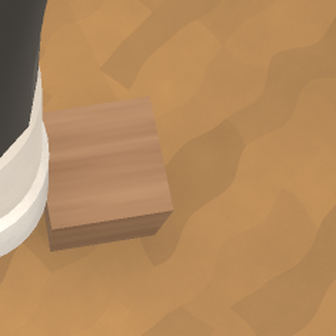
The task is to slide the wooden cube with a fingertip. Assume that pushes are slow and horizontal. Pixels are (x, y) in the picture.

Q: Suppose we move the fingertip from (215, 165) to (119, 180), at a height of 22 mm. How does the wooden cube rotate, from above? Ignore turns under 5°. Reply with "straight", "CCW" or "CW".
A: straight
